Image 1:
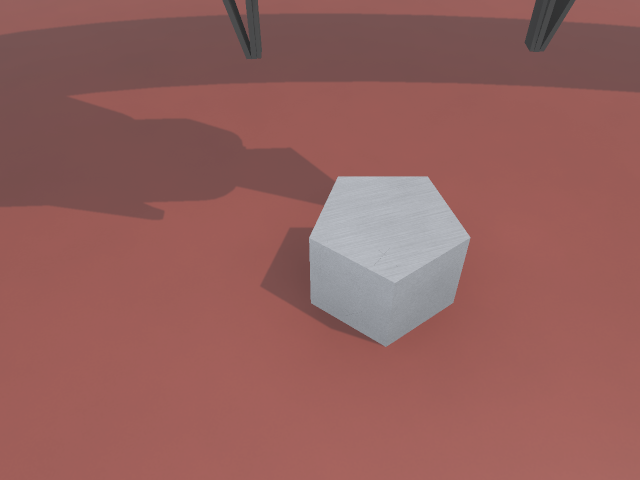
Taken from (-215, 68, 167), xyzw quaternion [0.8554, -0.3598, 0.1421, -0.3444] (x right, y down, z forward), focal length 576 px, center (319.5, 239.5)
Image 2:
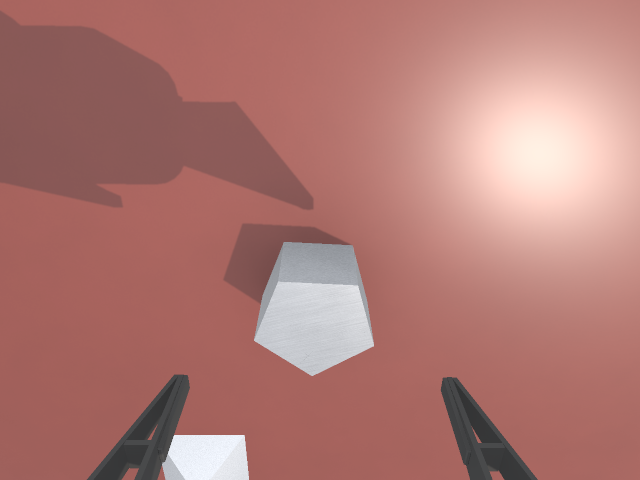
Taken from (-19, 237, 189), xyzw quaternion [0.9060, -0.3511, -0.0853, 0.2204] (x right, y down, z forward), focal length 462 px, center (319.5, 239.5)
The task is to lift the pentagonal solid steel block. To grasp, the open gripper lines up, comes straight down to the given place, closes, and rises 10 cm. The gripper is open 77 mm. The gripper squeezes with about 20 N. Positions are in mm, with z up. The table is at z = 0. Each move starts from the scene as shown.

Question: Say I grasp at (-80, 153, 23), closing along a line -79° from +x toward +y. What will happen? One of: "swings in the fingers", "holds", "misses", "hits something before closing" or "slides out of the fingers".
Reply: slides out of the fingers

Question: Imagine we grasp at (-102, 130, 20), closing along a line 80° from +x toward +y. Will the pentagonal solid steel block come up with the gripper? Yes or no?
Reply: No

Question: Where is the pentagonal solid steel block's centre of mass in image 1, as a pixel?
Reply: (383, 254)

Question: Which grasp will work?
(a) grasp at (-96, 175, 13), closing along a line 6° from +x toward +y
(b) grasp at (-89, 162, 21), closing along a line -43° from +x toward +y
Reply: (b)

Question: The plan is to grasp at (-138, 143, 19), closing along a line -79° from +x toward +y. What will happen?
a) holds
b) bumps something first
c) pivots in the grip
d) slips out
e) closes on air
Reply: e

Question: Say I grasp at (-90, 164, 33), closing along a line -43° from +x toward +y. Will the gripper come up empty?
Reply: Yes

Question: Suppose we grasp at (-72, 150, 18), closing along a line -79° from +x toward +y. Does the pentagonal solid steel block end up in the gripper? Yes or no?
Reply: No

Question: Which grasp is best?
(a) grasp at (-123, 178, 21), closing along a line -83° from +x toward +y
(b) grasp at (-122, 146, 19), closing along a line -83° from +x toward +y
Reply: (b)
